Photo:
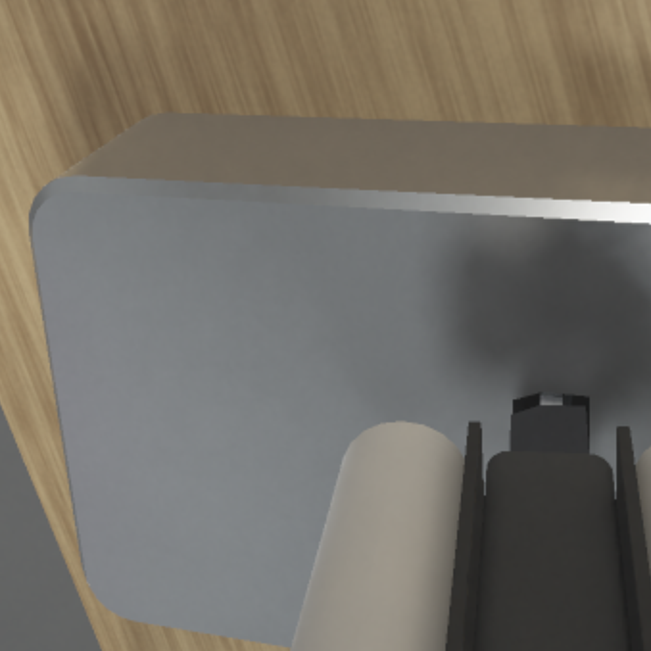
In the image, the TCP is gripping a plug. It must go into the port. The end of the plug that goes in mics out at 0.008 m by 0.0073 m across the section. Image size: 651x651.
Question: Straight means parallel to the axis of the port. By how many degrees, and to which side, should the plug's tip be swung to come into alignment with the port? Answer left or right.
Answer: 7.1 degrees, right
